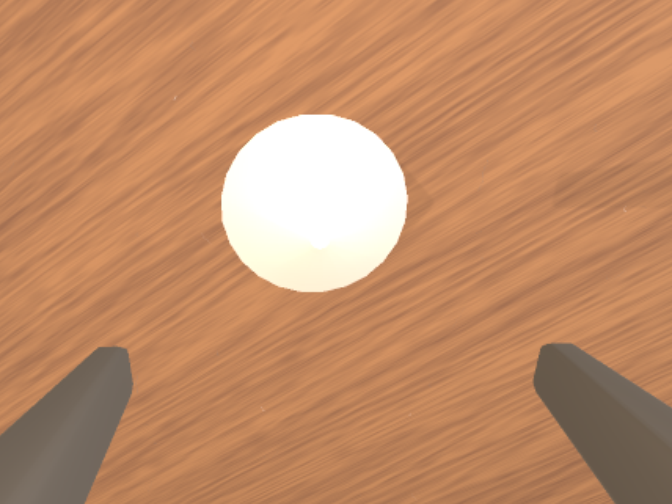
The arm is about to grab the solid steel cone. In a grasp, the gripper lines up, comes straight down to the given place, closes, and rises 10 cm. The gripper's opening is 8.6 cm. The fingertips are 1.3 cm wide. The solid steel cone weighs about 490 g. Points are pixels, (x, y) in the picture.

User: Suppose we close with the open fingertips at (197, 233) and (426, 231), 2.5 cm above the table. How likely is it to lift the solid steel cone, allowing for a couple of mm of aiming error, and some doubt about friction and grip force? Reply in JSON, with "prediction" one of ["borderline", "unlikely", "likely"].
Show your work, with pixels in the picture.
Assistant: Way in: clear.
The fingers overlap it by 0.9 cm from their tips.
They meet a corner or a slope.
That's too steep for friction to hold.
Answer: {"prediction": "unlikely"}
